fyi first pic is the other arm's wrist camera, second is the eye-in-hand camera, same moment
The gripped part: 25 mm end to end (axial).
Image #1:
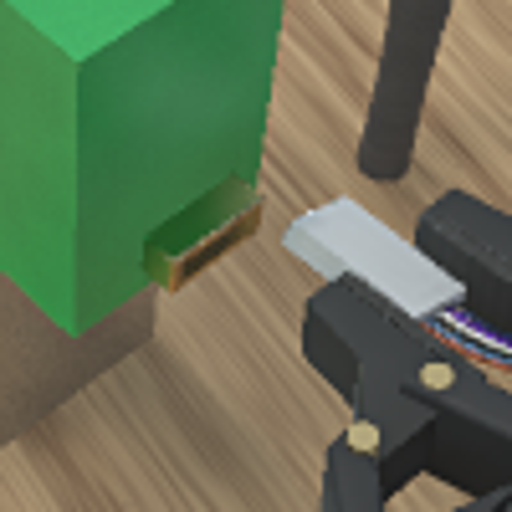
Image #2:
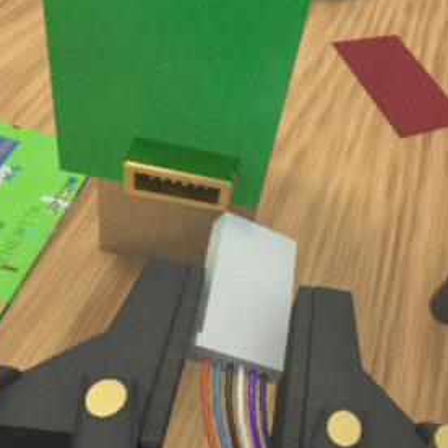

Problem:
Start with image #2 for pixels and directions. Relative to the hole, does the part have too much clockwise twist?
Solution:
Yes.
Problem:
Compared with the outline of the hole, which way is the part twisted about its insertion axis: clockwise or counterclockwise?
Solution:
It's twisted clockwise.
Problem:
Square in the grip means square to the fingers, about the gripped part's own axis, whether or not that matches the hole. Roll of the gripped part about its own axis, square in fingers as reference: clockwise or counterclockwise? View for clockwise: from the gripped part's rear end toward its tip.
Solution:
Clockwise
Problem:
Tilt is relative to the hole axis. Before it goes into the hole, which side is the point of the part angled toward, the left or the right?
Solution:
It's angled toward the left.
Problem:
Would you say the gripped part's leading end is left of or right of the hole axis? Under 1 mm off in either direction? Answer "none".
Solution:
Right
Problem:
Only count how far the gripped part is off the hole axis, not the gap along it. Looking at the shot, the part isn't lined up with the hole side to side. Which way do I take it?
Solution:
Left
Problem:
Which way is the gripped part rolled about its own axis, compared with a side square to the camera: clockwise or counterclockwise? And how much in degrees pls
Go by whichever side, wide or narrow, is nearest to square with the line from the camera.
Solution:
Clockwise, 27°
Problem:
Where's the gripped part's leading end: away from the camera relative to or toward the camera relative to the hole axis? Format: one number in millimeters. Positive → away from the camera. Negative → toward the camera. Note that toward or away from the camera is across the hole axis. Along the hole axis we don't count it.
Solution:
0.3
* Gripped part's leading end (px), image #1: [313, 218]
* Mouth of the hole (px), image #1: [218, 246]
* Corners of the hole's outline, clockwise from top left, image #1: [182, 263], [255, 210], [252, 230], [180, 283]
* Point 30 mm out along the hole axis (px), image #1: [359, 370]
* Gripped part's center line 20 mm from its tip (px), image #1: [411, 294]
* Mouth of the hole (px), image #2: [177, 188]
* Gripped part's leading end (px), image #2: [256, 231]
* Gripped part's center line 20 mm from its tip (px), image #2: [240, 334]
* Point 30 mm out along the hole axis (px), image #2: [123, 344]
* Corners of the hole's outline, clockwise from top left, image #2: [134, 171], [220, 188], [217, 205], [133, 188]
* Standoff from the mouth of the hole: 5.3 mm
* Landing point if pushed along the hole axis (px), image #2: [260, 208]
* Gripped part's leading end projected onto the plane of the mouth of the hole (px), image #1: [289, 198]
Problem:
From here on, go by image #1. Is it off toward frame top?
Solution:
Yes
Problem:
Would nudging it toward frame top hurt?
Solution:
Yes
